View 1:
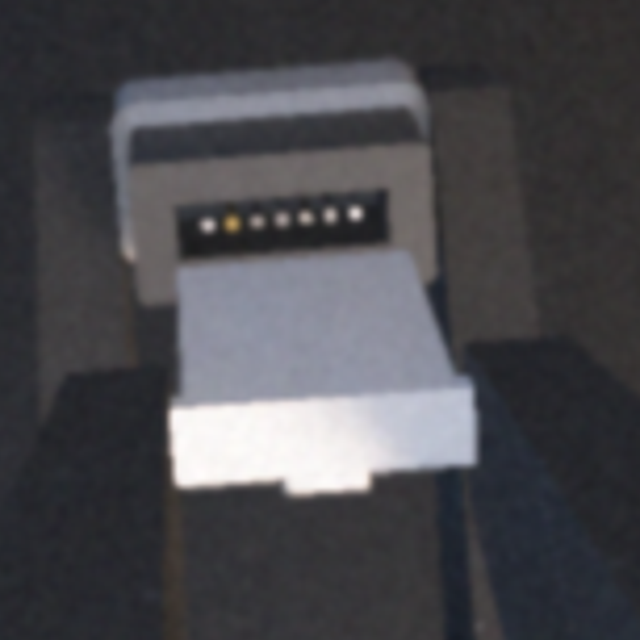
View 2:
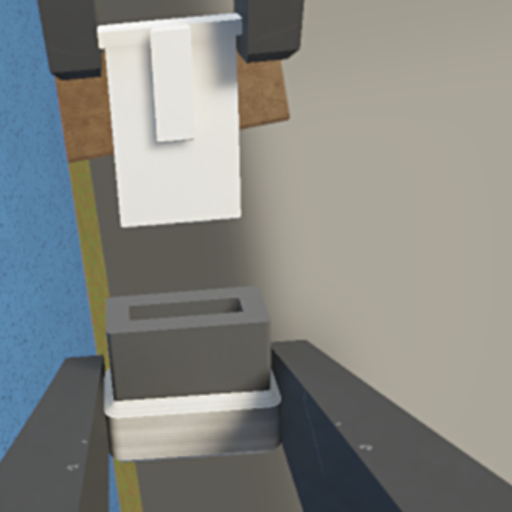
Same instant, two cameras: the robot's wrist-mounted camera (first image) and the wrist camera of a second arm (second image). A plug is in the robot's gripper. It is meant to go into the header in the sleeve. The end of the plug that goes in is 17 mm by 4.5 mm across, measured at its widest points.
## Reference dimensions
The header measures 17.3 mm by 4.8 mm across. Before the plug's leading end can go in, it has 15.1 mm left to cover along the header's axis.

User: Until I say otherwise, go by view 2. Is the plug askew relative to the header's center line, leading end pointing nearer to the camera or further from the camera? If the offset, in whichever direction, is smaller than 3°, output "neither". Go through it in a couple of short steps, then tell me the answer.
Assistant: If it were straight, the plug would be seen about 68° from end-on
It's seen about 68° from end-on
Its rear end leans 68 - 68 = 0°
Answer: neither
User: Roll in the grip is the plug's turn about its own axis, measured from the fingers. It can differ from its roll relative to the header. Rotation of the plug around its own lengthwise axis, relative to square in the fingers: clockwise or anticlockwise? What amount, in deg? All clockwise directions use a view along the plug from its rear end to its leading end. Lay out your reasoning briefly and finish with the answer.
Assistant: Across its leading end, its midline runs from (121, 222) to (238, 213)
Square in the fingers, that would run from (121, 222) to (238, 213)
So it's rolled about 0°
Answer: 0°
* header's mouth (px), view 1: (282, 224)
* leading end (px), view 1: (294, 287)
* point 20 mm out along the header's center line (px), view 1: (299, 309)
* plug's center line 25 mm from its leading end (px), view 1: (320, 419)
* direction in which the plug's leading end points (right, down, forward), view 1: [0.00, -0.28, 0.96]
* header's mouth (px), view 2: (184, 308)
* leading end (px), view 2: (179, 217)
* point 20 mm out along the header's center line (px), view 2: (177, 186)
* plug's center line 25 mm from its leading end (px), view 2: (169, 43)
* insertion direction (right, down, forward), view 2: [0.10, 0.91, 0.41]
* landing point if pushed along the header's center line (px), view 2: (184, 308)
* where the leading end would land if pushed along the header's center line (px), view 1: (282, 224)
